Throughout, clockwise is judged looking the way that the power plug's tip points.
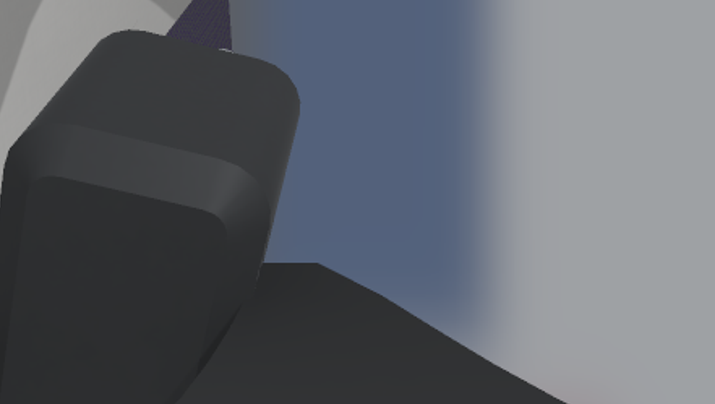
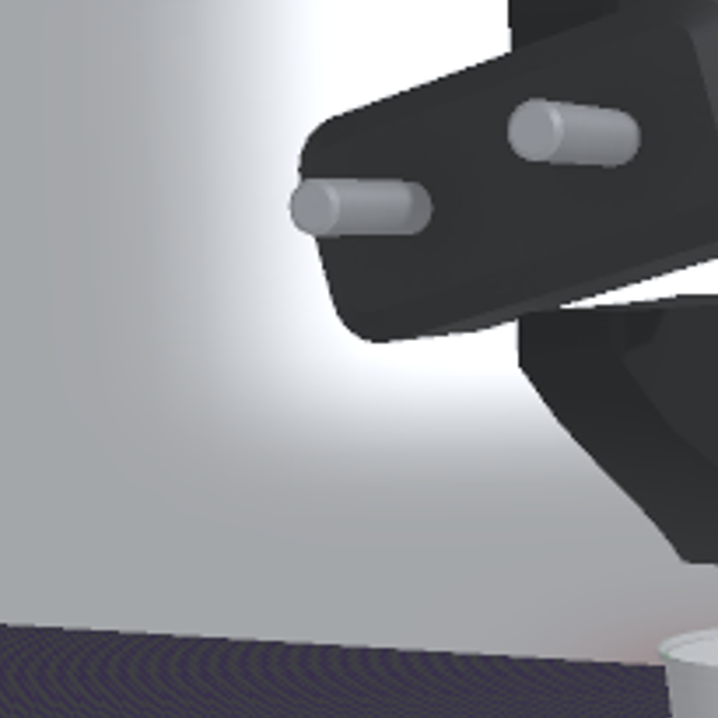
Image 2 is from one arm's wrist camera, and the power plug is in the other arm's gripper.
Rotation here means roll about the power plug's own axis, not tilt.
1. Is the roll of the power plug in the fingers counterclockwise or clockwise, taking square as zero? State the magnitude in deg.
15 degrees clockwise

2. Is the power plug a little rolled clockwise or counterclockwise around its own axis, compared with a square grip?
Clockwise
